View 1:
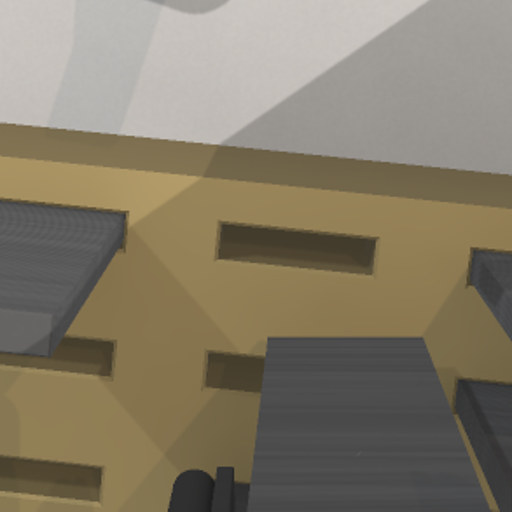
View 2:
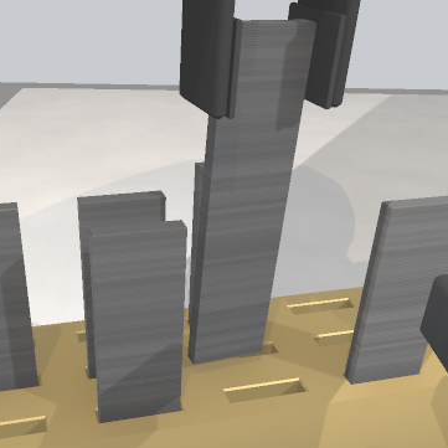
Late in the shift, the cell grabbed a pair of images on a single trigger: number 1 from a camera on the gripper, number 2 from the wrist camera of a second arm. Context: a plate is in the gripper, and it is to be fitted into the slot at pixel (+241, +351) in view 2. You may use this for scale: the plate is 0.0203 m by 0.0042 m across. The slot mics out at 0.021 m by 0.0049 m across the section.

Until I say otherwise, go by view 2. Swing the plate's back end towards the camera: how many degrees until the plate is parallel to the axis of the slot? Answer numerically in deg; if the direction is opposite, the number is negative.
-1
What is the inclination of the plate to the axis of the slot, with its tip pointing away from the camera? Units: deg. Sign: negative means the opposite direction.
1
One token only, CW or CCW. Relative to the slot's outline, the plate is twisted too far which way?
CCW
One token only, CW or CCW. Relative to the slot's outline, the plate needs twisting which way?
CW
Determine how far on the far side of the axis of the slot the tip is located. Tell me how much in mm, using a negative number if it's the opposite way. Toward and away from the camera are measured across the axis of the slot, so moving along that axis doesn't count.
-8.5
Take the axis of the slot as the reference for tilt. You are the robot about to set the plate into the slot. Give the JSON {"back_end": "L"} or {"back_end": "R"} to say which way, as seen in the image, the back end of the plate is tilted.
{"back_end": "R"}
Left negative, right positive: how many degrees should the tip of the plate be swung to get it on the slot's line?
2°
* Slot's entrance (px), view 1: [283, 379]
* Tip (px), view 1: [345, 351]
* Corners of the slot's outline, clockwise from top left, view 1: [208, 353], [362, 370], [358, 405], [204, 388]
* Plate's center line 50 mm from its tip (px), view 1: [364, 501]
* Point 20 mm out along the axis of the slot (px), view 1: [284, 433]
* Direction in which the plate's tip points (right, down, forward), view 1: [0.06, -0.05, 1.00]
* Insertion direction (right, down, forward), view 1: [0.04, -0.08, 1.00]
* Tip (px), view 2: [224, 354]
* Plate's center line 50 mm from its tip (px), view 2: [247, 179]
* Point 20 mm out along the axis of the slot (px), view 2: [248, 291]
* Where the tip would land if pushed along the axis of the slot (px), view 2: [223, 367]
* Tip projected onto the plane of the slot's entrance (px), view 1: [343, 342]
